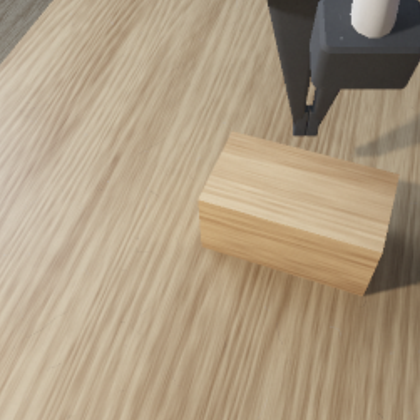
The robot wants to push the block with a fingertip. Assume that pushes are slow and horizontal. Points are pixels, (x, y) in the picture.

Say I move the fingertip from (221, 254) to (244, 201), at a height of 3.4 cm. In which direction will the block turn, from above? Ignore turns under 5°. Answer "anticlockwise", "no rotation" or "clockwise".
clockwise
